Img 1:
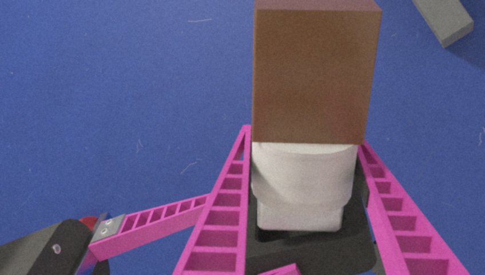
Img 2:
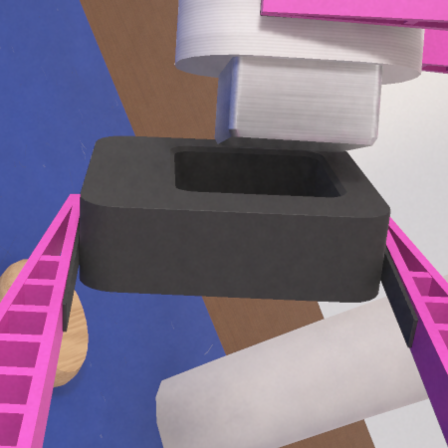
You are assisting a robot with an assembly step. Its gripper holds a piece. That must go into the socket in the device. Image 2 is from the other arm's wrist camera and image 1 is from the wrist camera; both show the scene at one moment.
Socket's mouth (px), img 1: (298, 207)
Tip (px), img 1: (296, 207)
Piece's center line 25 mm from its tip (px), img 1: (300, 148)
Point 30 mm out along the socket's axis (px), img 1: (277, 141)
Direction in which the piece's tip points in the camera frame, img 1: [-0.01, 0.88, 0.47]
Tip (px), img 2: (289, 145)
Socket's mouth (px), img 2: (252, 169)
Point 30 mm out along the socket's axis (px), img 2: (264, 23)
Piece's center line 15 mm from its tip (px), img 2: (294, 72)
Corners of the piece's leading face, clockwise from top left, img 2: (216, 144), (231, 136), (375, 145), (339, 152)
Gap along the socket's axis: 5.4 mm
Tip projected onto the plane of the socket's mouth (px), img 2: (287, 170)
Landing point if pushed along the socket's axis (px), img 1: (300, 218)
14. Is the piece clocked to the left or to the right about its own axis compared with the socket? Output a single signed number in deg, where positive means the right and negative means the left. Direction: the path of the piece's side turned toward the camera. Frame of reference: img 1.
1
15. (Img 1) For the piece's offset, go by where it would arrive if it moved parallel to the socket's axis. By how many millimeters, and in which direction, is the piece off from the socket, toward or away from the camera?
7.4 mm toward the camera
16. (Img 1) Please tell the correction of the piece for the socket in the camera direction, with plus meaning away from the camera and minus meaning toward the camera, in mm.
+7.4 mm
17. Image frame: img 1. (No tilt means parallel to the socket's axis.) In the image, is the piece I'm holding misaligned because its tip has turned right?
No
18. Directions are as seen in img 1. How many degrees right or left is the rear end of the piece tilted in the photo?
18° right.
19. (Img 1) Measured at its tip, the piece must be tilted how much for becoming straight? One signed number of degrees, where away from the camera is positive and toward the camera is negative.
-4°
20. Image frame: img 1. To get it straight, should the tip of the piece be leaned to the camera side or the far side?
Lean it 4° to the camera side.
